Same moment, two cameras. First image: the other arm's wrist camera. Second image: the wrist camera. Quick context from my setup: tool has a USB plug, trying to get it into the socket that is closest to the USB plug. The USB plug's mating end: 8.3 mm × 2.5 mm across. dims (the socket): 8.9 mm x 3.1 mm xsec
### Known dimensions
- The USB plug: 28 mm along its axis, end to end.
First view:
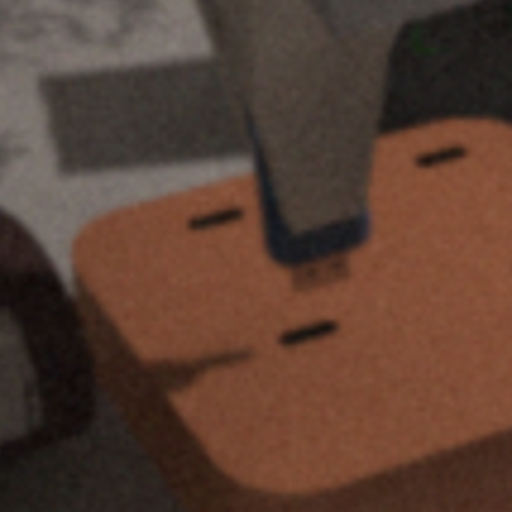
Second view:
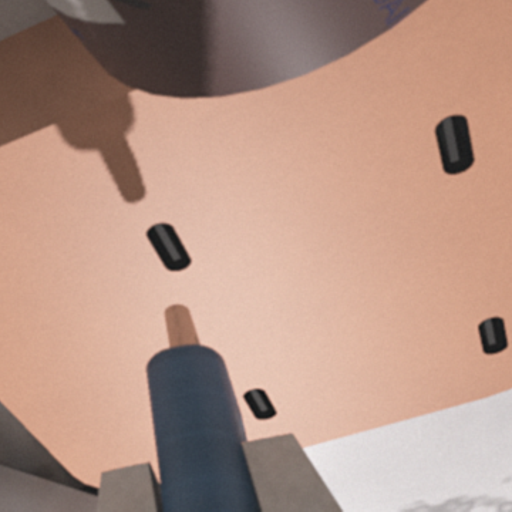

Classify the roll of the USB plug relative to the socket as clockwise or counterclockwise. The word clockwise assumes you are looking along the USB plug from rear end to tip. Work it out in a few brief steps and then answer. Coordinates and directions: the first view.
Across its tip, its midline runs from [293, 290] to [351, 272]
Matched to the socket, that would run from [294, 292] to [349, 270]
So it's rolled about 7° clockwise
Answer: Clockwise

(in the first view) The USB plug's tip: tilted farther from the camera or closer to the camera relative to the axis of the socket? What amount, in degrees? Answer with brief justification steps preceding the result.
If it were straight, the USB plug would be seen about 53° from end-on
It's seen about 47° from end-on
Its rear end leans 53 - 47 = 6° closer to the camera, so its tip points farther from the camera
Answer: Farther, 6°

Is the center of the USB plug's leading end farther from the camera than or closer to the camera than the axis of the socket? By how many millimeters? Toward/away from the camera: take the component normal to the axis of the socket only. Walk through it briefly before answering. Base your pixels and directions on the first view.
The first view: tip at [322, 281], socket at [308, 333]
The second view: tip at [183, 329], socket at [169, 247]
Let g be the gap along the axis, d the offset away from the first view's camera, and s the offset to the right in the first view
s ≈ 1.8 mm
In the first view it looks 6.8 mm out along the axis: 0.79 g + 0.62 d = 6.8
In the second view it looks -1.1 mm across the axis (right is positive): 0.95 d - 0.32 s = -1.1
Solving: g = 9.0 mm, d = -0.6 mm
Answer: Closer, 0.6 mm

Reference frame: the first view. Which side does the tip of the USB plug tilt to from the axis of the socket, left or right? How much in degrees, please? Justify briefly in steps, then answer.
Tip at [322, 281]
10 mm back along its center line: [316, 225]
If it were straight, that would be at [322, 219]
The difference has a component of 6.3 px left
At about 7.74 px/mm, that's 6.3 / 7.74 = 0.8 mm
Its rear end leans asin(0.8 / 10) = 5° that way, so its tip points right
Answer: Right, 5°
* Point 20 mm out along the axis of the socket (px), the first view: [309, 211]
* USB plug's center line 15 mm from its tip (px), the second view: [208, 469]
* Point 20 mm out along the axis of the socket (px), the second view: [222, 421]
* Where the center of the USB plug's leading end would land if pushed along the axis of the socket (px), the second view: [162, 258]
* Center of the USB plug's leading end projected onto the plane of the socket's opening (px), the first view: [321, 335]
